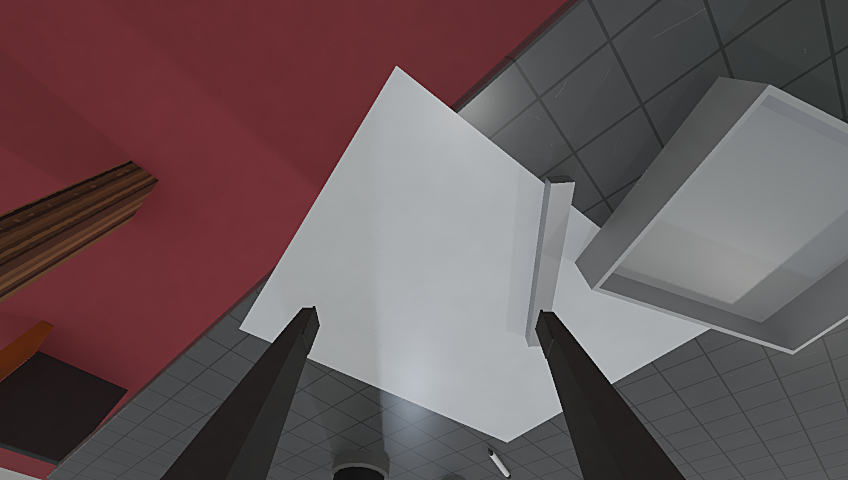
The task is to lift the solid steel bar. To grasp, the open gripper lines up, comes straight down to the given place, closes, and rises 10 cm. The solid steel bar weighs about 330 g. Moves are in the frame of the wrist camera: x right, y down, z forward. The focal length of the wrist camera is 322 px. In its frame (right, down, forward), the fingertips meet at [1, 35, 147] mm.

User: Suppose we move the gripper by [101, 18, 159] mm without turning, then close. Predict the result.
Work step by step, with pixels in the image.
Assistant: Open fingertips: [479, 295] and [585, 297]
Their height above the table: 7 mm
Way in: clear.
The fingers overlap it by 7 mm from their tips.
Width at the pads: 16 mm
Once gripped, the pads press on it head-on.
Weight: about 330 g
Center of mass: [545, 273], 28 mm horizontally from the middle of where it's gripped
The pads can hold that.
Answer: It's held firmly, and lifts cleanly.

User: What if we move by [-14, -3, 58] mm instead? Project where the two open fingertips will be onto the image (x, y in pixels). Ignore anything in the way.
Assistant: [326, 289] and [483, 292]

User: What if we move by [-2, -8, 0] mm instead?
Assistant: [314, 299] and [533, 302]

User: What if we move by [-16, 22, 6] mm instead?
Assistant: [287, 360] and [498, 363]

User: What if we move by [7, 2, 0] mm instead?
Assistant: [333, 319] and [552, 323]

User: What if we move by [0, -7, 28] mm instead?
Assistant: [334, 291] and [519, 294]

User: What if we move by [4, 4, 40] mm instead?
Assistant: [347, 306] and [520, 309]

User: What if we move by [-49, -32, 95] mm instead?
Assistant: [294, 243] and [427, 245]

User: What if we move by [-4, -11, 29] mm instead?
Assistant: [327, 283] and [510, 286]
